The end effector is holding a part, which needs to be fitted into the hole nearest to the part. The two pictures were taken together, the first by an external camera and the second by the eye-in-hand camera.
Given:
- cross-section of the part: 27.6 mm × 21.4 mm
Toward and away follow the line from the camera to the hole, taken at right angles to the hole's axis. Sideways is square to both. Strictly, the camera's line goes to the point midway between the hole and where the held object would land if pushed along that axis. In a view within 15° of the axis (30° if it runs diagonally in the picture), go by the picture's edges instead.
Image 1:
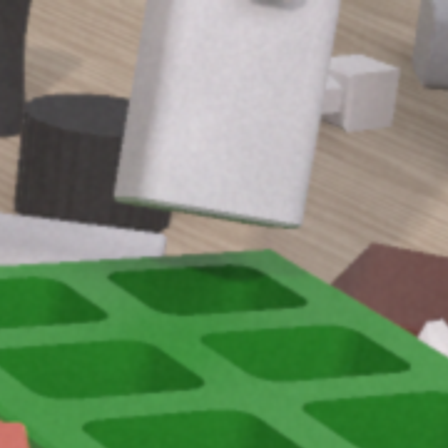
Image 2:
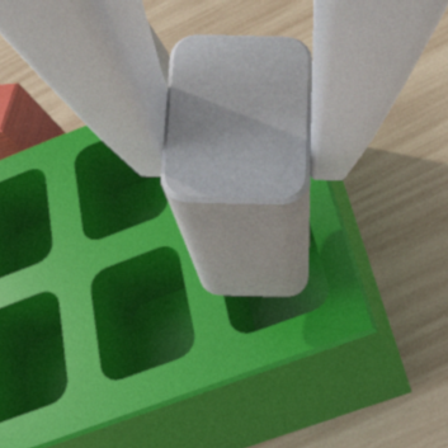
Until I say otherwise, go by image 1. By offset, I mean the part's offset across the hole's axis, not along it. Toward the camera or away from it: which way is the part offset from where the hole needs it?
Away
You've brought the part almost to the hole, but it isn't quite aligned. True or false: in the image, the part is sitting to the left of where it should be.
True
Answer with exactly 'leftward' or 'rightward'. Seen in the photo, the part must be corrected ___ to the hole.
rightward
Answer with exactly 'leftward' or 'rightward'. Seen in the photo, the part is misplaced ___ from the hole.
leftward
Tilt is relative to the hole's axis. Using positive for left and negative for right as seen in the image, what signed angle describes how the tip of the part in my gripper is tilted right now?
2°
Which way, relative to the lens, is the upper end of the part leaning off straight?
Away from the lens
